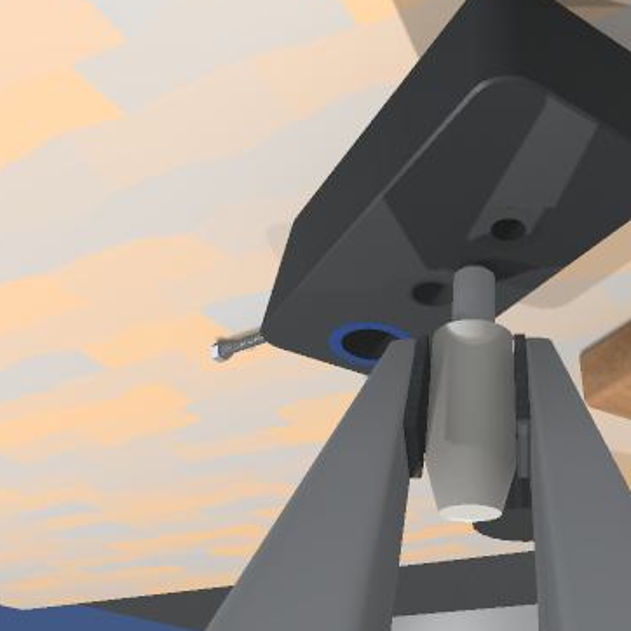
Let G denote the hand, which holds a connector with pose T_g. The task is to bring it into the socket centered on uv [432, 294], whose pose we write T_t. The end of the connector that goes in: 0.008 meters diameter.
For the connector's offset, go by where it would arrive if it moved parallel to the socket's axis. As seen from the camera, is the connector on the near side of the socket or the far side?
near
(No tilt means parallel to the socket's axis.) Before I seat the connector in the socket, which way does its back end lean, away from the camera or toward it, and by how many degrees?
Away from the camera, by 2 degrees.
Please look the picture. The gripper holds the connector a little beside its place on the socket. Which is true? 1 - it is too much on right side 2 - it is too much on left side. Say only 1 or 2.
1
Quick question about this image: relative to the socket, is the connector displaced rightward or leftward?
It's displaced rightward.
